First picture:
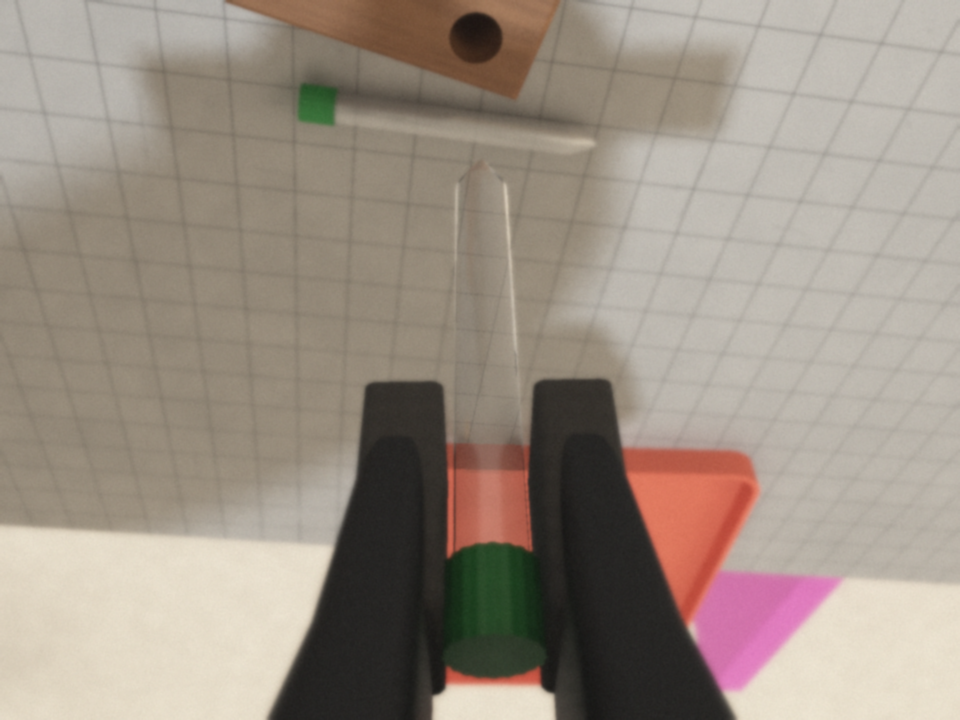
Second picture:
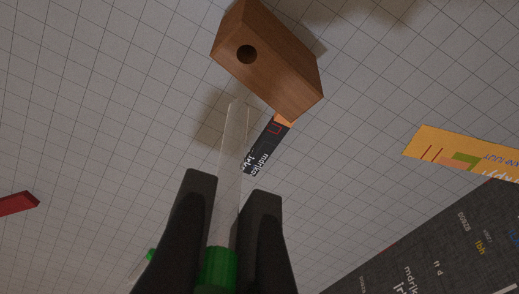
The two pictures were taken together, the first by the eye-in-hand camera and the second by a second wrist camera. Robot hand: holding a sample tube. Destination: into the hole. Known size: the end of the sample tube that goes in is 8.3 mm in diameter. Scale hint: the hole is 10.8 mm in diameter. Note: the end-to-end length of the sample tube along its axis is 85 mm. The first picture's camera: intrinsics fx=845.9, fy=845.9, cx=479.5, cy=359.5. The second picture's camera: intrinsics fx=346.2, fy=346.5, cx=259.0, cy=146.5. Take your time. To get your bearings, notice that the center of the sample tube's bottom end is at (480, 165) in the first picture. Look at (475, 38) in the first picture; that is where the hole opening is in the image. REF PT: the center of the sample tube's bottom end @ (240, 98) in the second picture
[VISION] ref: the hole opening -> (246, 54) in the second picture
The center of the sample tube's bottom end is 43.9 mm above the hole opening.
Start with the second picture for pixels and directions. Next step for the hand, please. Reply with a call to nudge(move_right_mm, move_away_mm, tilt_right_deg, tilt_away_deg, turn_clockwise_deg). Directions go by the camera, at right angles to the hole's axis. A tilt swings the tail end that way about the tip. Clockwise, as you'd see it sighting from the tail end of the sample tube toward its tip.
nudge(0.0, 0.7, 0, 0, 0)
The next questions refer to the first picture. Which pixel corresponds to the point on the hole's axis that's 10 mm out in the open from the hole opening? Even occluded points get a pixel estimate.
(476, 62)
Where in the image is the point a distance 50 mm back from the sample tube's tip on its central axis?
(486, 391)
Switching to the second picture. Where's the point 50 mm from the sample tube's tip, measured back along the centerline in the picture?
(227, 185)
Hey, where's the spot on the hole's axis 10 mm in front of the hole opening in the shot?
(245, 63)
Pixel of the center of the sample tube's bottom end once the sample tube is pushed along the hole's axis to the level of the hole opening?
(247, 53)
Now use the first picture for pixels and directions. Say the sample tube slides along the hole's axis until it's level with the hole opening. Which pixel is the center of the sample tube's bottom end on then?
(476, 41)
